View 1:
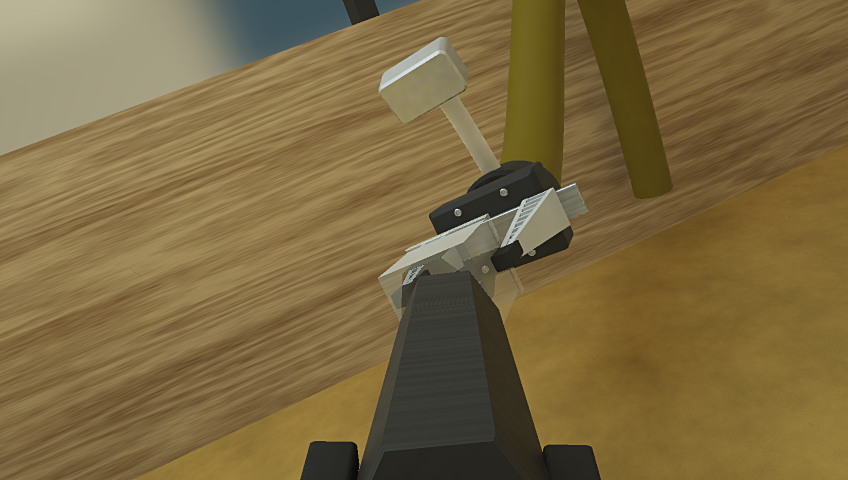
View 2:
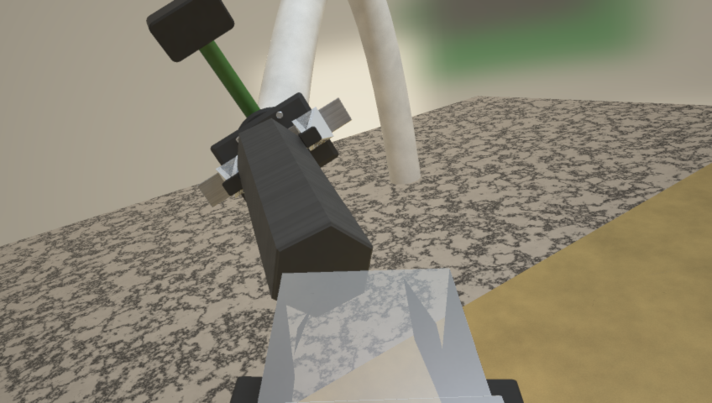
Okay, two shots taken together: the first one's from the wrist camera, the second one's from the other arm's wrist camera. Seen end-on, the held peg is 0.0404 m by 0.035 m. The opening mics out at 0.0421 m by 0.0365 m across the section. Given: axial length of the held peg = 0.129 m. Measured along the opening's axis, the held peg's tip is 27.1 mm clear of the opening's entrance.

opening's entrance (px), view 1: (438, 300)
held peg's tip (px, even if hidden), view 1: (449, 314)
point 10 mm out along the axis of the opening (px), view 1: (432, 308)
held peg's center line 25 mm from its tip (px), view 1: (449, 334)
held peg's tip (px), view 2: (323, 273)
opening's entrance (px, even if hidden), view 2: (366, 326)
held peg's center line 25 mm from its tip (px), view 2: (307, 238)
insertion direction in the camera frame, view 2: [0.02, 0.48, -0.88]
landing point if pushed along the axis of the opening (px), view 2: (320, 328)
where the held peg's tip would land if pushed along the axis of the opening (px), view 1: (465, 291)
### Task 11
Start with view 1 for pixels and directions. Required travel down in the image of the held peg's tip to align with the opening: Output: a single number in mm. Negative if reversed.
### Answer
+6
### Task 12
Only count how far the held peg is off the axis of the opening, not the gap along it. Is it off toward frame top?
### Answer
Yes
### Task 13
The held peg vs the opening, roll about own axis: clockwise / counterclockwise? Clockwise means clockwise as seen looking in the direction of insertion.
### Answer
clockwise
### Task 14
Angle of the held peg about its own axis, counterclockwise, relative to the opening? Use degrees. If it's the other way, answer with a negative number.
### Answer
-19
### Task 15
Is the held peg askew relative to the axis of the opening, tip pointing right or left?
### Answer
left
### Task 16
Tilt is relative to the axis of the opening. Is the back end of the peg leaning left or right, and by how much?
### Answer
Right, 16°
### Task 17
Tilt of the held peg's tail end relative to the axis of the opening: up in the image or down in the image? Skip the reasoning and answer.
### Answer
up
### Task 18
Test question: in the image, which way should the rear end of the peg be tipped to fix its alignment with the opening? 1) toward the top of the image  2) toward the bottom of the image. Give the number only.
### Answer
2
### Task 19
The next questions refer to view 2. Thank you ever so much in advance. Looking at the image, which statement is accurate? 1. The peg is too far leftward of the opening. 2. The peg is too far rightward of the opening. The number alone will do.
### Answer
1
